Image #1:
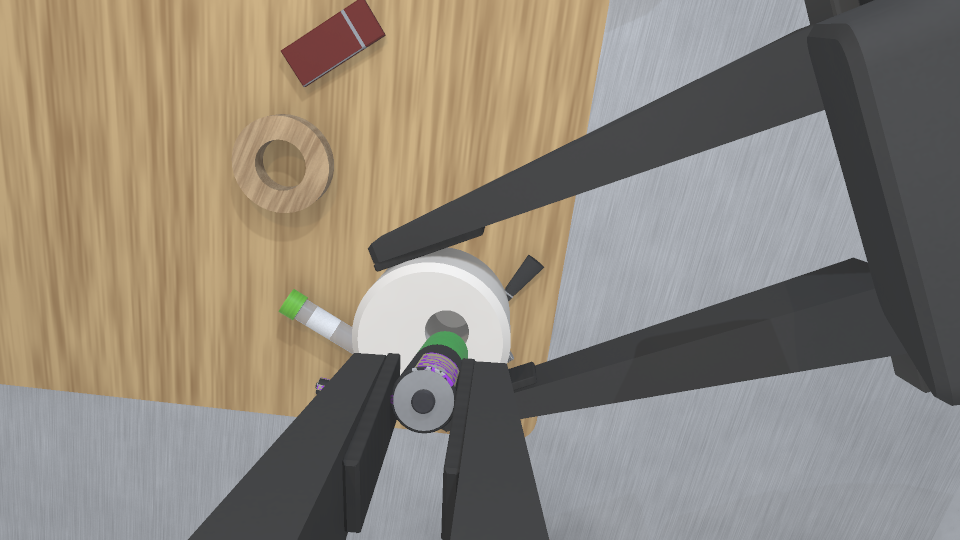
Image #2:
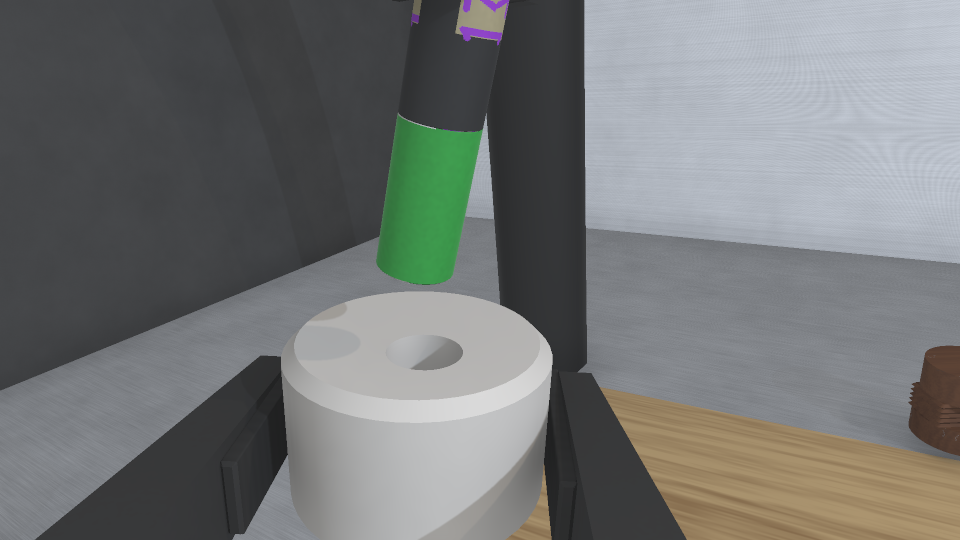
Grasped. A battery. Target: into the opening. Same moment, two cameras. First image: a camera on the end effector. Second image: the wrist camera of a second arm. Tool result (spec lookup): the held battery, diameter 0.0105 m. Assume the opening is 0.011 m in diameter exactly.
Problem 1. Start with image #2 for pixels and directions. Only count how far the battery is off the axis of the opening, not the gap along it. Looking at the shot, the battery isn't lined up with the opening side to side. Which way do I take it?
Right
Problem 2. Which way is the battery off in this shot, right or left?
It's off to the left.
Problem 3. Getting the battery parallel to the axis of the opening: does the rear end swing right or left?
Left
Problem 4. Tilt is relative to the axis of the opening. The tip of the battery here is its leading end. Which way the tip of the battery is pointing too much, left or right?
It points too much to the left.
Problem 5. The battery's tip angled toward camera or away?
away
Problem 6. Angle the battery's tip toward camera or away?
toward
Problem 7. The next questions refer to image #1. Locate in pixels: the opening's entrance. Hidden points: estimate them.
[446, 331]
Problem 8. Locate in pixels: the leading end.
[445, 354]
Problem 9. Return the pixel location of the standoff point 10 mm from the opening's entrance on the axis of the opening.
[442, 345]
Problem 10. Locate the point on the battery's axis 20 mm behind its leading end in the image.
[437, 370]
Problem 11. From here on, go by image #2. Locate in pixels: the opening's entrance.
[424, 351]
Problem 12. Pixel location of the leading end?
[414, 268]
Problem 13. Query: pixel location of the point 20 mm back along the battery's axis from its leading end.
[440, 121]
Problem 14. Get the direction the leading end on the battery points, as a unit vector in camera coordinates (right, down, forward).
[-0.20, 0.89, 0.41]
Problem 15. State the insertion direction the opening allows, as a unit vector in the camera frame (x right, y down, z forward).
[-0.03, 0.94, 0.33]
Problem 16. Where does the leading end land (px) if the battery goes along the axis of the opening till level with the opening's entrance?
[414, 351]
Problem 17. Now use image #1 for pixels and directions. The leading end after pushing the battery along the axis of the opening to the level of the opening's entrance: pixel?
[449, 336]
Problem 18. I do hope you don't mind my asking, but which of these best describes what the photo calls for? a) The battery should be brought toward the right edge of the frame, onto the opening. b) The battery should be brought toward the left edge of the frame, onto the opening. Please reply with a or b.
b
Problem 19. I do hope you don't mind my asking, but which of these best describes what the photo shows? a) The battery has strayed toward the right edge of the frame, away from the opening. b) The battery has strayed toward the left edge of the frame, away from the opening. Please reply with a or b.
a
